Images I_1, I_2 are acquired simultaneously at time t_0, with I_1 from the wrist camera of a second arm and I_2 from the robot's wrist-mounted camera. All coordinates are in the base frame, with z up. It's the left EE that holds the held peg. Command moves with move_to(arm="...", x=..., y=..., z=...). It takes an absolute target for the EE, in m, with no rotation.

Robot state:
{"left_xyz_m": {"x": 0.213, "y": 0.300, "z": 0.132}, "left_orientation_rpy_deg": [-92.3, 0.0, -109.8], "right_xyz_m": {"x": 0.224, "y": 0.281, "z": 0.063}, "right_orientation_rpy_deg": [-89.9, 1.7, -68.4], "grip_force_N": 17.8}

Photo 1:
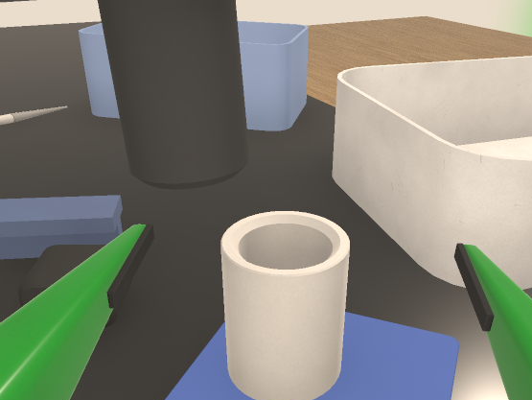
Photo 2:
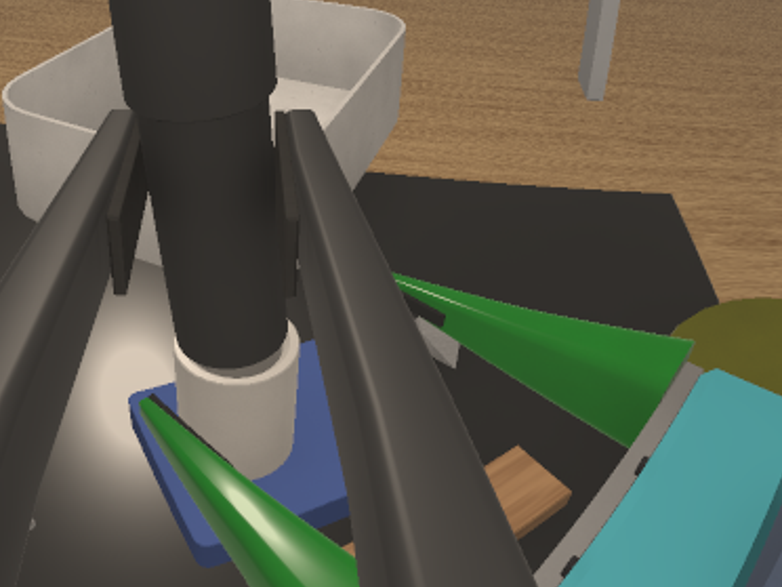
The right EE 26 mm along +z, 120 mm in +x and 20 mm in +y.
move_to(arm="right", x=0.344, y=0.301, z=0.089)
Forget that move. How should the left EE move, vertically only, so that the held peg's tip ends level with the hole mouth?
move_to(arm="left", x=0.213, y=0.300, z=0.103)
